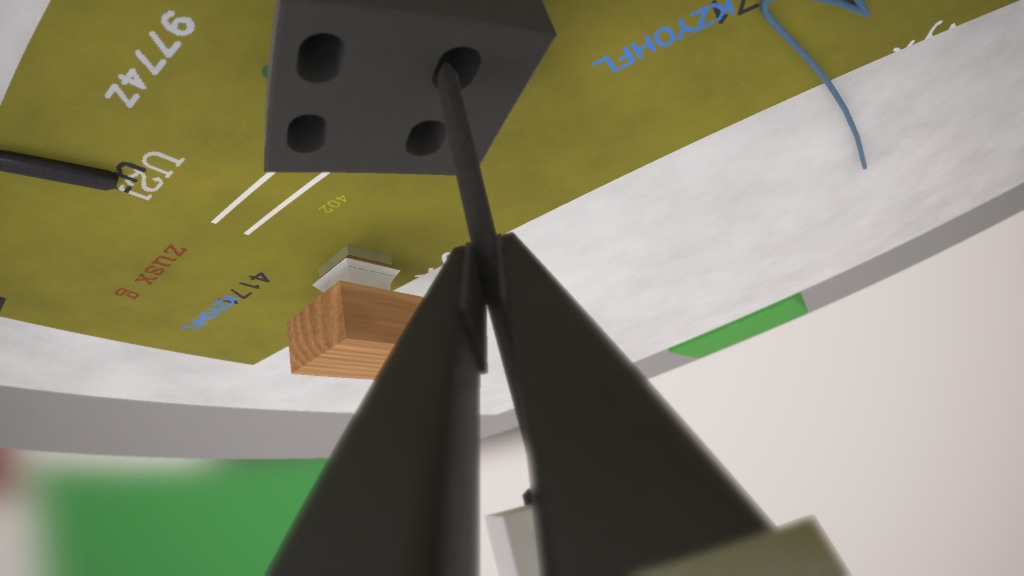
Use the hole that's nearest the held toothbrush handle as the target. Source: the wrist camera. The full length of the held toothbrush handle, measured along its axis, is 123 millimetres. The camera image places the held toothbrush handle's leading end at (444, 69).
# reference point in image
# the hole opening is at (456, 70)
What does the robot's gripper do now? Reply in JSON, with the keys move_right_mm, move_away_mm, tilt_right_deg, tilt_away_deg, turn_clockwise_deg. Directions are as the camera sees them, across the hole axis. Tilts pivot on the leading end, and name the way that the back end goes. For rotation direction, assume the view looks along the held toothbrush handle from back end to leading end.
{"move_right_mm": 2.8, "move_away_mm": 1.4, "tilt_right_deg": 0, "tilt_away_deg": -5, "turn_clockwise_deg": 0}
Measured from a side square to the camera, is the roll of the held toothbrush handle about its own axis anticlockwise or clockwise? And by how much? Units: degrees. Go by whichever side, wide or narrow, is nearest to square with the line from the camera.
27° clockwise
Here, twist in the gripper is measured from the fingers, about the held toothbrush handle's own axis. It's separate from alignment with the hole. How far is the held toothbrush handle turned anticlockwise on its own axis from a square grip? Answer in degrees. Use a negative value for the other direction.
-32
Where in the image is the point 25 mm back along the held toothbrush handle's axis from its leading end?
(463, 153)
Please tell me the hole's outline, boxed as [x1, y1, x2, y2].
[432, 46, 481, 91]
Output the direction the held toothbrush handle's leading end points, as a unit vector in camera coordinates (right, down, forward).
[-0.23, -0.93, 0.27]
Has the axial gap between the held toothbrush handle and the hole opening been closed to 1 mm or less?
Yes
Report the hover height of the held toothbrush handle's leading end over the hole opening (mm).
0
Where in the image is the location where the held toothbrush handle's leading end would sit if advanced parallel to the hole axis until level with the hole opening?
(444, 68)
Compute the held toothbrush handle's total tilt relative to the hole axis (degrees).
5
